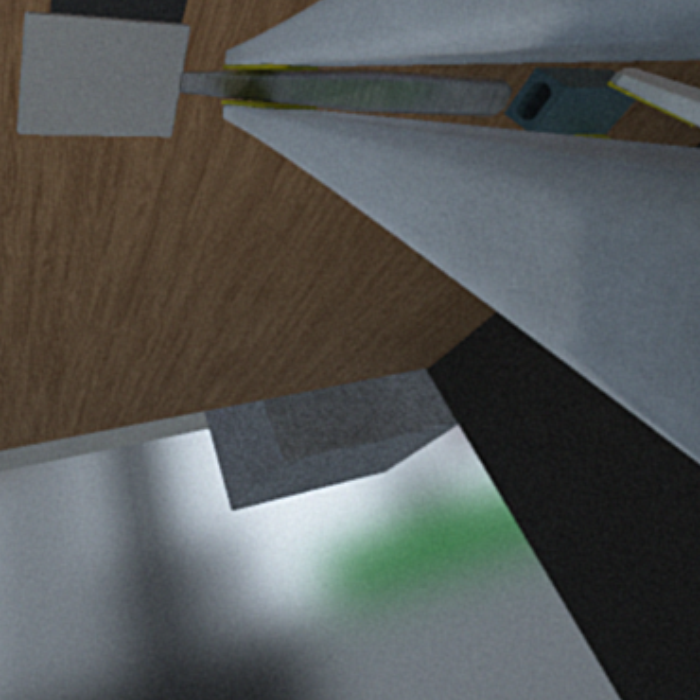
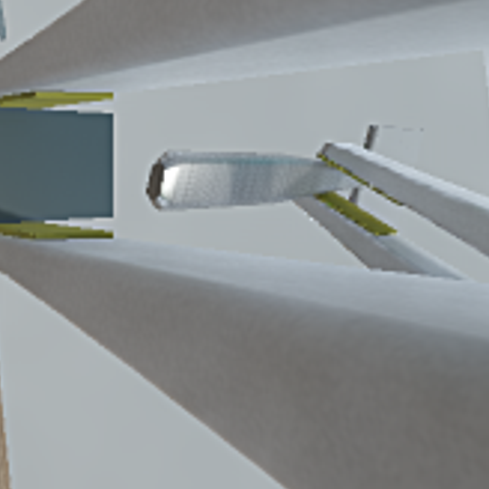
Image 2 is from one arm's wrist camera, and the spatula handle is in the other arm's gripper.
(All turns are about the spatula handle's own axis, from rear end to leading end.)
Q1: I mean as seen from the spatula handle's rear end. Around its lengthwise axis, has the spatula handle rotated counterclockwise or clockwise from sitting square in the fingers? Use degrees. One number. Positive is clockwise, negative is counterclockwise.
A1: 20

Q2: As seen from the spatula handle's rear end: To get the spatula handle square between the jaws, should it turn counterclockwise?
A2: yes

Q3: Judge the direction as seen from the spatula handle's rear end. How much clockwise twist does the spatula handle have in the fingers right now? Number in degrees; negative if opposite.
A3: 20
